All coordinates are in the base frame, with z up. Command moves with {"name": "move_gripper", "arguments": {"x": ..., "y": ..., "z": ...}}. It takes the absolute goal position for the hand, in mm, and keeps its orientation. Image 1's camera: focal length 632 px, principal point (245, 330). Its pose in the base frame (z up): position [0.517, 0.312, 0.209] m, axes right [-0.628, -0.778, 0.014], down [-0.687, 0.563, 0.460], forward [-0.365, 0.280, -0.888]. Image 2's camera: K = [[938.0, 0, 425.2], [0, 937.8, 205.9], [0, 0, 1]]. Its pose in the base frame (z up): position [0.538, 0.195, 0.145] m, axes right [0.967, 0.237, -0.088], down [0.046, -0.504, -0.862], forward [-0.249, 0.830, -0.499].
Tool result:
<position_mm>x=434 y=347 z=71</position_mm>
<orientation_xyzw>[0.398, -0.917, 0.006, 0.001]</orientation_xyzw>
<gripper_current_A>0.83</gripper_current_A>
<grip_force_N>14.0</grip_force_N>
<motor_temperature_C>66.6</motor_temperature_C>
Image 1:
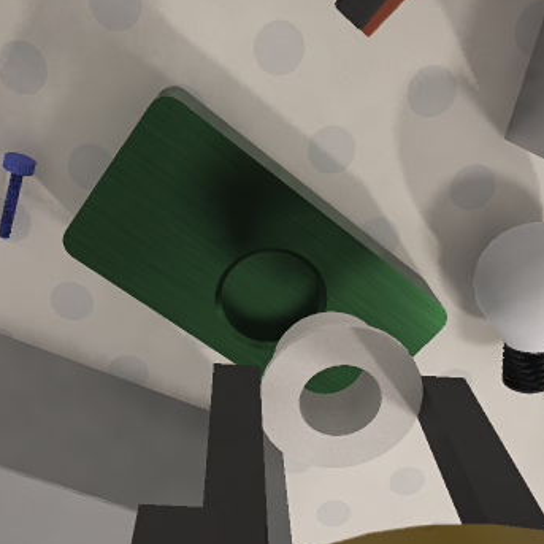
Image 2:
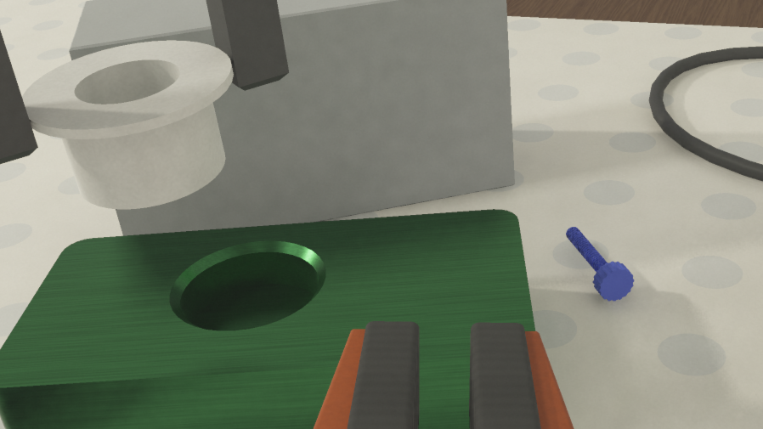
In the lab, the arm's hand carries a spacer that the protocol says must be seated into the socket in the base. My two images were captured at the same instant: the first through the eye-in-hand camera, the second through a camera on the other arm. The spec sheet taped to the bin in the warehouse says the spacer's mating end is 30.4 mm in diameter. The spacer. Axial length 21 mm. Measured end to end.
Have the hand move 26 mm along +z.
{"name": "move_gripper", "arguments": {"x": 434, "y": 347, "z": 97}}

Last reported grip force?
14.0 N
